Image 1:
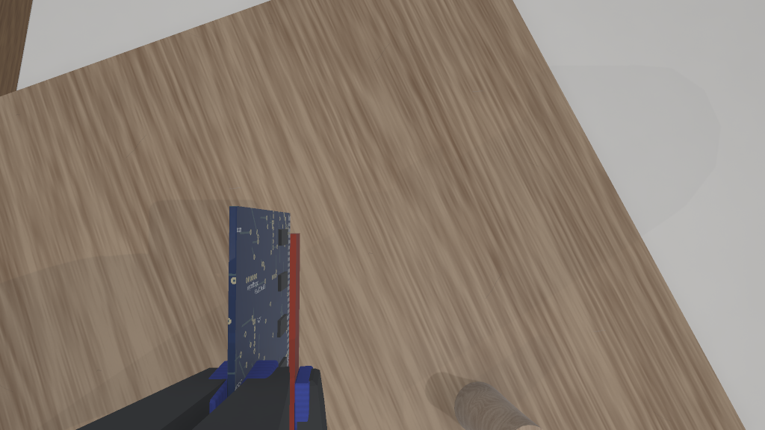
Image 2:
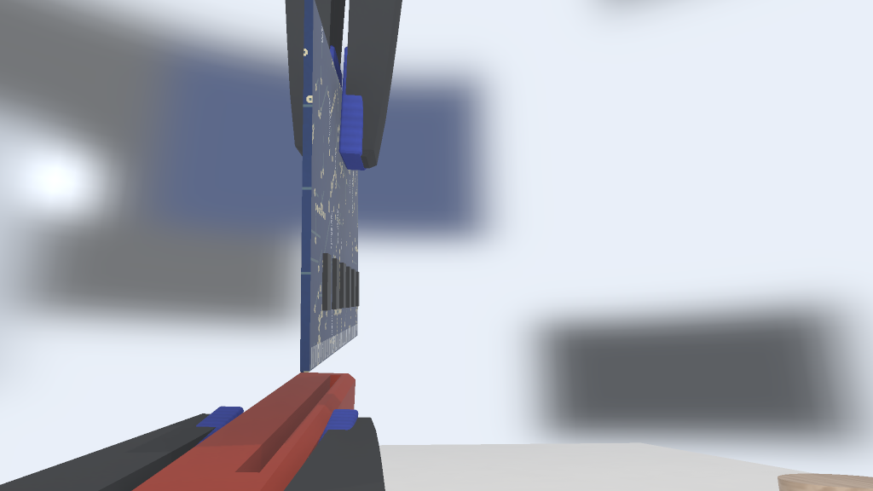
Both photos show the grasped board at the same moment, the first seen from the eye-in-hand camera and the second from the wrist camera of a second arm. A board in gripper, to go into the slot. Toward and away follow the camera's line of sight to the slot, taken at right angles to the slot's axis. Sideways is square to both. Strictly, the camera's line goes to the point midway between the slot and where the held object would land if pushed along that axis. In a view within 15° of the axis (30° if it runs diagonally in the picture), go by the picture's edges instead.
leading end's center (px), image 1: (286, 347)
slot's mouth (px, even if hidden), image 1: (279, 379)
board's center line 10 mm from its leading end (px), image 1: (281, 355)
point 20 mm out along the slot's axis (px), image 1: (270, 399)
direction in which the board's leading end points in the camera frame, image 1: [-0.02, 0.02, 1.00]
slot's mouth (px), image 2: (308, 404)
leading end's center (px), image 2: (338, 347)
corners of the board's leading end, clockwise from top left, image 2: (302, 370), (352, 336), (357, 336), (312, 370)
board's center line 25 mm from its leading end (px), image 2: (339, 249)
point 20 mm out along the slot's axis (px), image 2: (314, 314)
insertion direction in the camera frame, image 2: [-0.03, 0.99, -0.10]
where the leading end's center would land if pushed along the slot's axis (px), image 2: (336, 393)
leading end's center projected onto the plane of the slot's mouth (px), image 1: (290, 339)

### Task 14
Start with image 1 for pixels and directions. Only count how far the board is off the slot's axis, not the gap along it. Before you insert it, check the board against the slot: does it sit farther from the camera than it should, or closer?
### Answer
Closer

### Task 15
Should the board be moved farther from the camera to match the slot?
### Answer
Yes

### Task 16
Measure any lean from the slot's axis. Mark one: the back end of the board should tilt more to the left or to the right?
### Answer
right
